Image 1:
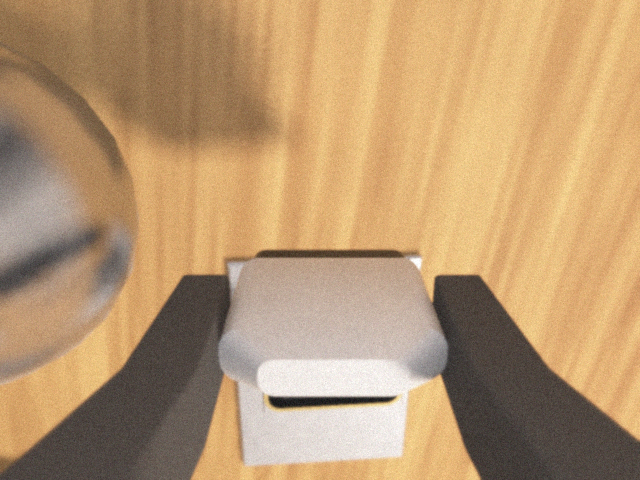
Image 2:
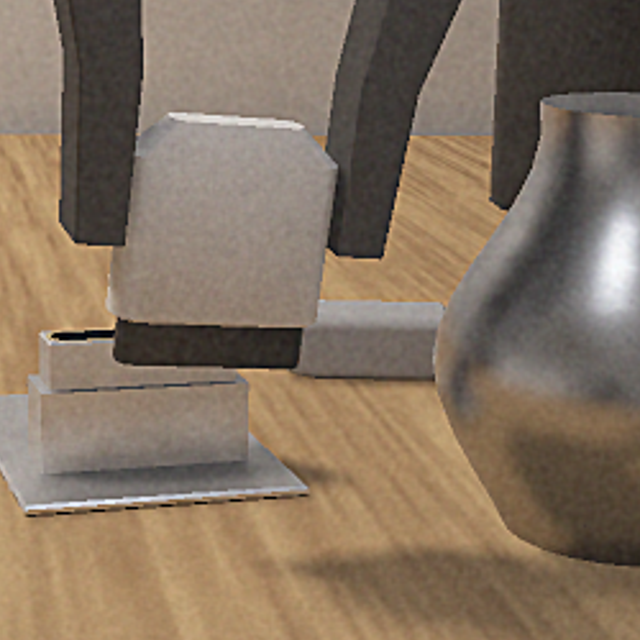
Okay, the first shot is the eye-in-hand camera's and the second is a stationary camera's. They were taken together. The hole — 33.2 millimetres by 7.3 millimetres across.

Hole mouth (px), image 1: (333, 395)
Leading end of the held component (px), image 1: (329, 263)
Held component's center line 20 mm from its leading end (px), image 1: (331, 308)
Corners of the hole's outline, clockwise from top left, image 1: (267, 387), (399, 380), (397, 402), (268, 409)
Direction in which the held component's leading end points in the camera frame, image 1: [0.00, -0.37, 0.93]
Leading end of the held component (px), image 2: (206, 361)
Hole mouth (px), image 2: (138, 333)
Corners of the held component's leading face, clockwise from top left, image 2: (109, 352), (290, 358), (302, 370), (117, 365)
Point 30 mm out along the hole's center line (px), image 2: (139, 175)
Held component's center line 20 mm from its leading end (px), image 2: (220, 248)
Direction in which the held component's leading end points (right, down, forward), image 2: [-0.13, 0.94, 0.33]
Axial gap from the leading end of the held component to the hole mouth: 4.3 mm
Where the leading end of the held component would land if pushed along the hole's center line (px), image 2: (206, 386)
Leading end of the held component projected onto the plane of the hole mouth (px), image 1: (327, 253)
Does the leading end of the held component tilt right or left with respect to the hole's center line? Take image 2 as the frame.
Left
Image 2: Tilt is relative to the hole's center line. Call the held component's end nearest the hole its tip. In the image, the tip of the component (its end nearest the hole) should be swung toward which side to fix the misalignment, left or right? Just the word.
right
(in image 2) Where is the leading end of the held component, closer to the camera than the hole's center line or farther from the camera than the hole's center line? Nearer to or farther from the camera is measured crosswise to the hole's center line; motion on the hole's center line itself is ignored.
Closer
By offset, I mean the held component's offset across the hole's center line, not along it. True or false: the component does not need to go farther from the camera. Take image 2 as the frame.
False
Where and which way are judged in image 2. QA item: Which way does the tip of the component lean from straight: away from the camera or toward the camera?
The tip leans 4° away from the camera.
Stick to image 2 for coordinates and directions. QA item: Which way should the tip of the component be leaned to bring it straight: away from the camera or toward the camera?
The tip should be leaned 4° toward the camera.
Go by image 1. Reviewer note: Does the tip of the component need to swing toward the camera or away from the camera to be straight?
The tip needs to swing 6° toward the camera.
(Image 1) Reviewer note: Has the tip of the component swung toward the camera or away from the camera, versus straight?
The tip has swung 6° away from the camera.
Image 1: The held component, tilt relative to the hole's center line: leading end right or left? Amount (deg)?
4° right
